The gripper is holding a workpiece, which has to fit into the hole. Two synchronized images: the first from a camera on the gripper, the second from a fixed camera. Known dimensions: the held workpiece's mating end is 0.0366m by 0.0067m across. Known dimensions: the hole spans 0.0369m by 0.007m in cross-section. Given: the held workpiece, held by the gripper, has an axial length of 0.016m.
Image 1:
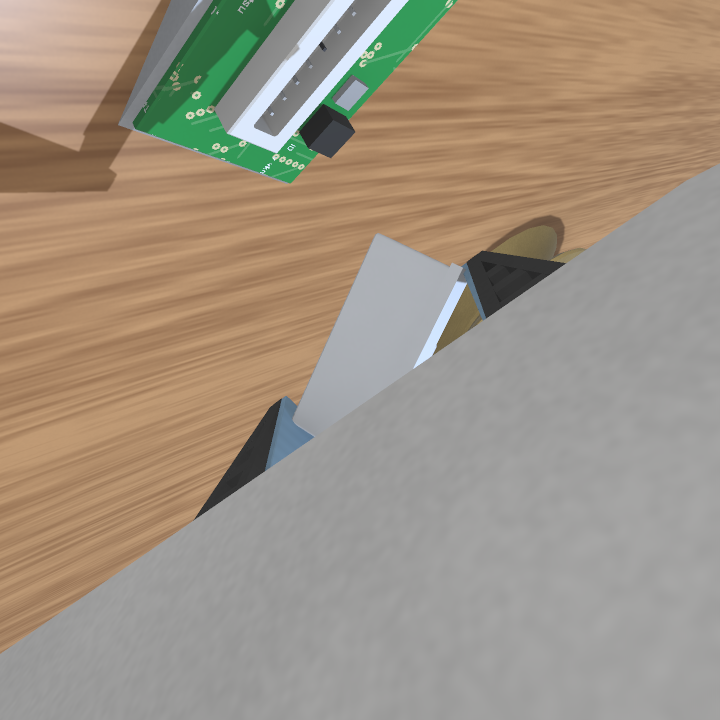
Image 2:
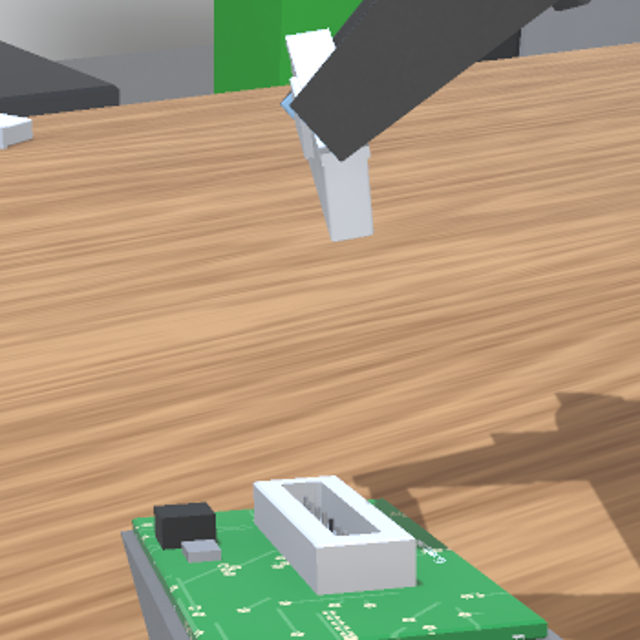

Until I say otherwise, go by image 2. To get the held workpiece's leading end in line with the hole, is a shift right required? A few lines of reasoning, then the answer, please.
Leading end at (334, 177), hole at (327, 506)
Gap along the axis ≈ 49.7 mm
Pushed straight in, it lands at (339, 477)
Its miss has a component of 12.8 px right
Scale that way ≈ 6.13 px/mm
Offset = 12.8 / 6.13 = 2.1 mm
So: no
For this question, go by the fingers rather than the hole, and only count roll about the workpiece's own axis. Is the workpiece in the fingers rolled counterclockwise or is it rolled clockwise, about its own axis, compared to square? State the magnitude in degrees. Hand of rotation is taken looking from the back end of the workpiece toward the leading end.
counterclockwise, 2°
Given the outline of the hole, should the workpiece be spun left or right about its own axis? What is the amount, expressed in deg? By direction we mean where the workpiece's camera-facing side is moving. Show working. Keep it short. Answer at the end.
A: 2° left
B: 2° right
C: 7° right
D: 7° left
Across its leading end, its midline runs from (313, 181) to (354, 174)
Matched to the hole, that would run from (314, 182) to (354, 172)
So it's rolled about 7° left
So: C
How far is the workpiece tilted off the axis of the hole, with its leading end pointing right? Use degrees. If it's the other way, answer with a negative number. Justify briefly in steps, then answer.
Leading end at (334, 177)
10 mm back along its center line: (328, 122)
If it were straight, that would be at (333, 113)
The difference has a component of 4.8 px left
At about 6.3 px/mm, that's 4.8 / 6.3 = 0.8 mm
Its back end leans asin(0.8 / 10) = 5° that way, so its leading end points right
So: 5
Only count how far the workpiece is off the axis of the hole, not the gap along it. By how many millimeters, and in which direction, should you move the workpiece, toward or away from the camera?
21.5 mm toward the camera
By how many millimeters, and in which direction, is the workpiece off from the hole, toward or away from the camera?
21.5 mm away from the camera
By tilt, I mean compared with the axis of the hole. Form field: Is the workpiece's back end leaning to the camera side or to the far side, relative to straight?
The back end leans 31° to the camera side.
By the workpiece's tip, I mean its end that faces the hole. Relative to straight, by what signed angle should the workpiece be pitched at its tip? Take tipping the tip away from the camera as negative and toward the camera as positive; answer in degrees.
+31°
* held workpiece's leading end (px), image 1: (339, 330)
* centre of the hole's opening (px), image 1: (320, 63)
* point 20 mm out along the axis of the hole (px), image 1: (366, 137)
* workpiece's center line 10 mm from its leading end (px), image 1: (386, 357)
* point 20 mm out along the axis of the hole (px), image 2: (324, 379)
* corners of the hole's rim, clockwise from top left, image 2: (280, 484), (320, 481), (382, 532), (335, 536)
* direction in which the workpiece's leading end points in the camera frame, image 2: [0.13, 0.70, 0.70]
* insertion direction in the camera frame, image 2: [0.03, 0.97, 0.24]
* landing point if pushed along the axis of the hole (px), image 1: (232, 127)
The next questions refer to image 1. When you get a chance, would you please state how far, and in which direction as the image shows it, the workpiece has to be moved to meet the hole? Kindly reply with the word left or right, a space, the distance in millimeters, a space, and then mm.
right 21.5 mm
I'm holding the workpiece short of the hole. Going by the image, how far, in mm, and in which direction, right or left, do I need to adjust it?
21.5 mm, right
